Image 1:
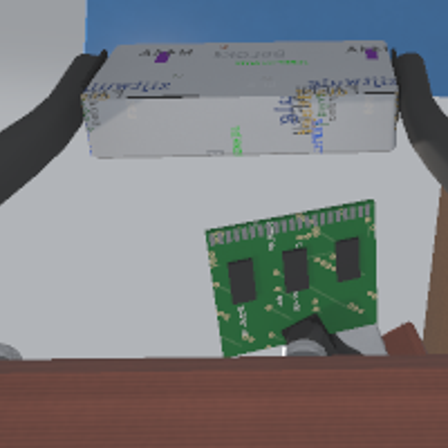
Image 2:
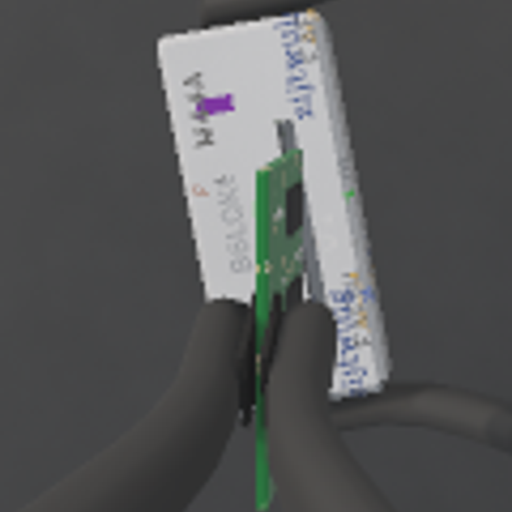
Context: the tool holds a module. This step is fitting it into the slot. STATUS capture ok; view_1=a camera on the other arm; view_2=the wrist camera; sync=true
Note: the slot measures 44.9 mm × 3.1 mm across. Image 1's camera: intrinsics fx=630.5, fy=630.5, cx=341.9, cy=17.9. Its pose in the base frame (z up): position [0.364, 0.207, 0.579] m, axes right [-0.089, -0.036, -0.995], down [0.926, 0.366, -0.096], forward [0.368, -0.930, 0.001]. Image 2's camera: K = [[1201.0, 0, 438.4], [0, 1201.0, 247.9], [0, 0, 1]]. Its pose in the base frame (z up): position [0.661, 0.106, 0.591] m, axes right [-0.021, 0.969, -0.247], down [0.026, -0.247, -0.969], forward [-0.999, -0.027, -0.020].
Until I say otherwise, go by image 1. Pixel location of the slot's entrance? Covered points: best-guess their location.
(273, 136)
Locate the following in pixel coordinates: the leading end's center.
(291, 215)
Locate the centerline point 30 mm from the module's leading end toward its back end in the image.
(299, 305)
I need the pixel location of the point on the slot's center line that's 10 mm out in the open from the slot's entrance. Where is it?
(274, 171)
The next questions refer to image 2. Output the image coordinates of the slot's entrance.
(307, 245)
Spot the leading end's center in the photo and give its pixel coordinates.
(297, 284)
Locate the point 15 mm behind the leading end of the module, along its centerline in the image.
(286, 302)
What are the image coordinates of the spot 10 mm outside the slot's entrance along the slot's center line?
(301, 251)
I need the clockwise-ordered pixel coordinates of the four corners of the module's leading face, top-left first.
(293, 150), (303, 150), (301, 414), (291, 414)
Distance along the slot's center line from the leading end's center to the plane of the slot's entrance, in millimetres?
23 mm
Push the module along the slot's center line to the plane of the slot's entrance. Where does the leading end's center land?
(312, 266)
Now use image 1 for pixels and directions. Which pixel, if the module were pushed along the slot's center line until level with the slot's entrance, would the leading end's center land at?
(289, 136)
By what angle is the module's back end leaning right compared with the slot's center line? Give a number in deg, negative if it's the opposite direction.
+2.1
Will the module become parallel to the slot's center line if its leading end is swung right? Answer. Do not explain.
Yes
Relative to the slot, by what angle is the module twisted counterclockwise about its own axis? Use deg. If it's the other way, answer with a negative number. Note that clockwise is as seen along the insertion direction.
-11.4
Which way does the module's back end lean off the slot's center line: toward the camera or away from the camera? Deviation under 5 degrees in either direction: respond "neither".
neither
